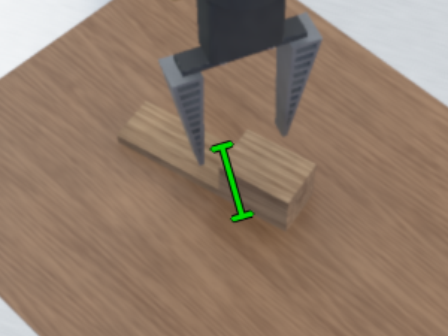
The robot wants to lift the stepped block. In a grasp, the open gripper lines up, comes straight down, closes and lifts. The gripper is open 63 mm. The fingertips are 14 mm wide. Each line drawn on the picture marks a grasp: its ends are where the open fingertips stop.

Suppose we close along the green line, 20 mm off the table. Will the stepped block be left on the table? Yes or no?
Yes
